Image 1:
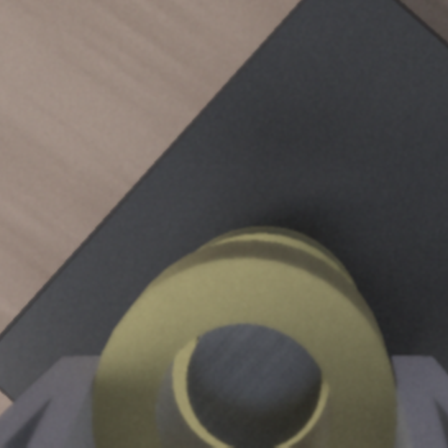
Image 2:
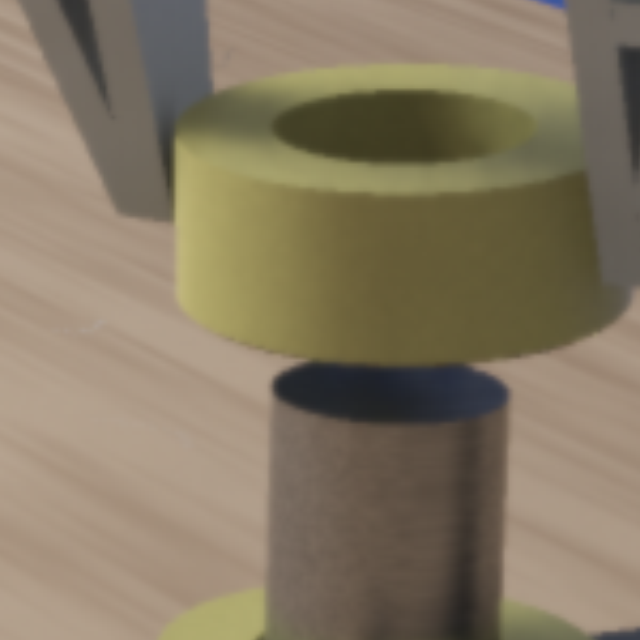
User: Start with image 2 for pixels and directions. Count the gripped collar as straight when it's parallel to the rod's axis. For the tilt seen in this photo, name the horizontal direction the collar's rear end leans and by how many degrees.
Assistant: Left, 2°
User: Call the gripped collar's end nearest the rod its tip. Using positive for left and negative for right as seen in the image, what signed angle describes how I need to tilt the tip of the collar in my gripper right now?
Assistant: 2°
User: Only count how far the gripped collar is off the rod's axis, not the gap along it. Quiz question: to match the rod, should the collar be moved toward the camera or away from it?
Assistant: Toward it
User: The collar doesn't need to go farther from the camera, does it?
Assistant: No, it doesn't.
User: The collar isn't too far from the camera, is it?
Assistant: Yes, it is.
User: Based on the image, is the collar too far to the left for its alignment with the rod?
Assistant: No
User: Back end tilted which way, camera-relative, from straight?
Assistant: Toward the camera.
